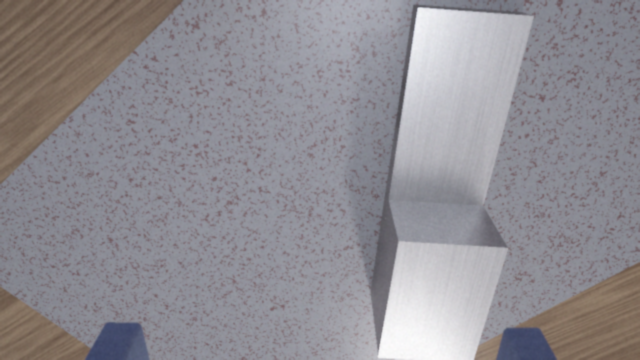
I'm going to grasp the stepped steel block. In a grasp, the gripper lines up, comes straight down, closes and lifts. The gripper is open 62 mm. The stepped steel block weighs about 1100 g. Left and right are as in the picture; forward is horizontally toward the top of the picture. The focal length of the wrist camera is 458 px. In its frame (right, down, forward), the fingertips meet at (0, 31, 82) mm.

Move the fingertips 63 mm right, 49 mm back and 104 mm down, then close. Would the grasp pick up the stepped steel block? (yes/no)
no

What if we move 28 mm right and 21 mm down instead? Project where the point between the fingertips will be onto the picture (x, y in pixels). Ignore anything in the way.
(448, 278)
